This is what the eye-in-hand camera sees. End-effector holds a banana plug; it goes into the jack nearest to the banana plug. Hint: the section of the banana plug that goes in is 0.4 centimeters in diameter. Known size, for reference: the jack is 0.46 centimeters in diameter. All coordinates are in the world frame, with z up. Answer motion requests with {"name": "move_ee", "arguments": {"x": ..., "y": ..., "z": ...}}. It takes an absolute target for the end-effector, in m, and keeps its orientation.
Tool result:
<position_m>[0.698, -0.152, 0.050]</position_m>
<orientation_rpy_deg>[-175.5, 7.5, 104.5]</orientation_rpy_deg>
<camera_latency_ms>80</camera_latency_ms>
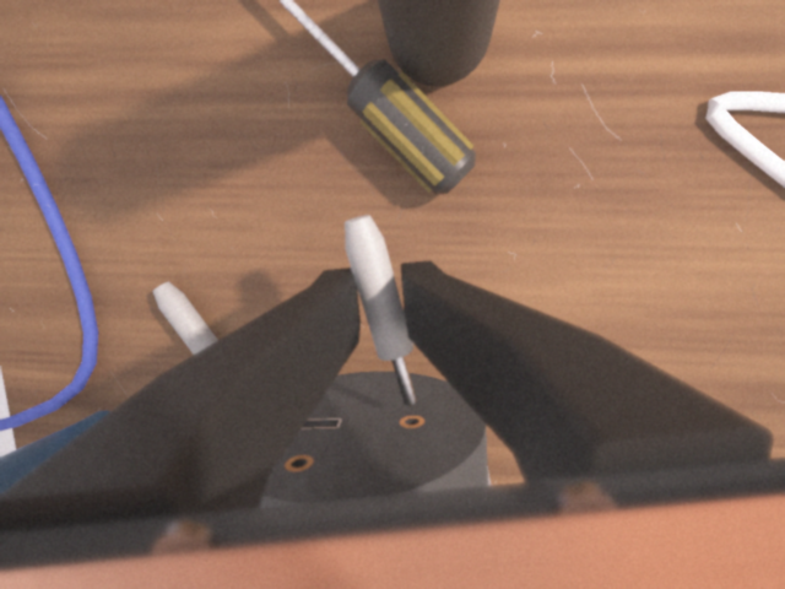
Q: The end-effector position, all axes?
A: [0.698, -0.152, 0.050]

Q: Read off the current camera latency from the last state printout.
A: 80 ms
